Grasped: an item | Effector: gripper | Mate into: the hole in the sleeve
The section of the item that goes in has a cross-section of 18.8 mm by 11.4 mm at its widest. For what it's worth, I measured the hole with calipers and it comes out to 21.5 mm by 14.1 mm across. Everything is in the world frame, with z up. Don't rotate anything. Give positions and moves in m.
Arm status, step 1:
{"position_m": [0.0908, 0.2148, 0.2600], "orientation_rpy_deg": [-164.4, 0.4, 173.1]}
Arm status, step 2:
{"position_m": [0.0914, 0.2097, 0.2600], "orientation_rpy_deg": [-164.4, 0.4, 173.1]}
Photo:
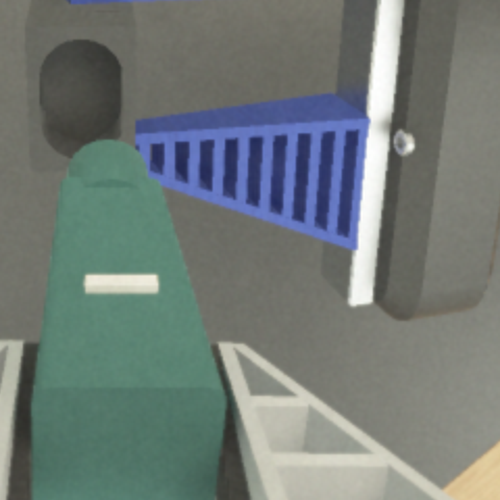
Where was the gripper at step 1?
[0.0908, 0.2148, 0.2600]
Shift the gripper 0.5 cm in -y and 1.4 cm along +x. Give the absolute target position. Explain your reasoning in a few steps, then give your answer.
Now at [0.0914, 0.2097, 0.2600]
Move by [0.0140, -0.0050, 0.0000]
x: 0.0914 + 0.0140 = 0.1054
y: 0.2097 - 0.0050 = 0.2047
z: 0.2600 + 0.0000 = 0.2600
Answer: [0.1054, 0.2047, 0.2600]
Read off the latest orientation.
[-164.4, 0.4, 173.1]
